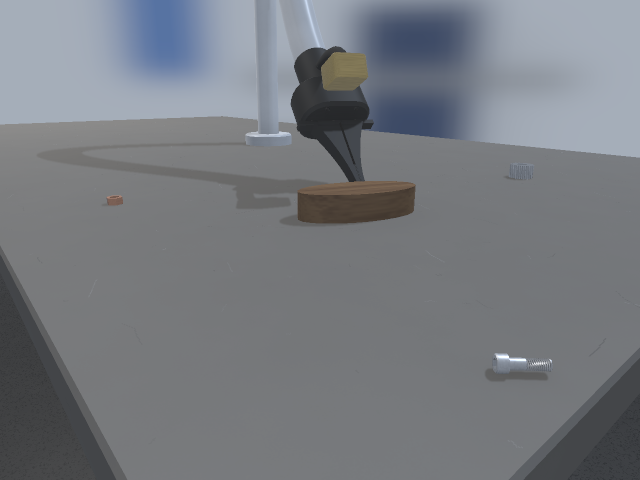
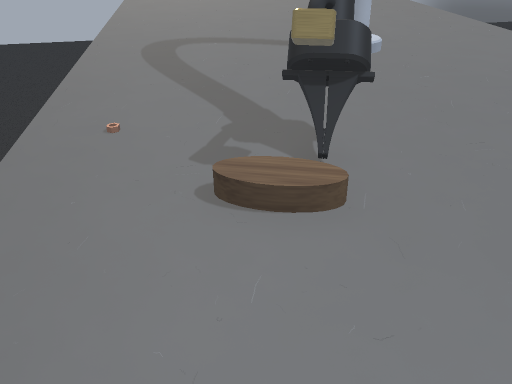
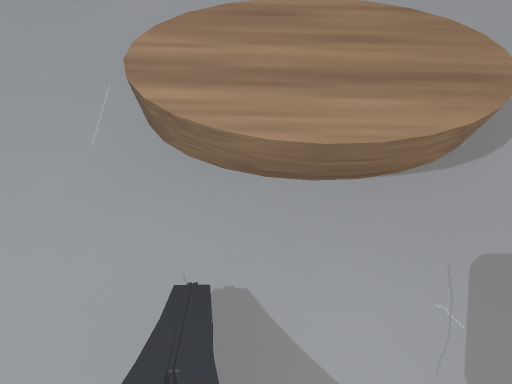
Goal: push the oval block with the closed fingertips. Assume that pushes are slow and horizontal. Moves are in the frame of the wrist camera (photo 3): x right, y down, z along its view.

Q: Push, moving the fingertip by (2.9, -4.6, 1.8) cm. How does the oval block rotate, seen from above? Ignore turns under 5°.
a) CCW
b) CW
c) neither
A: c
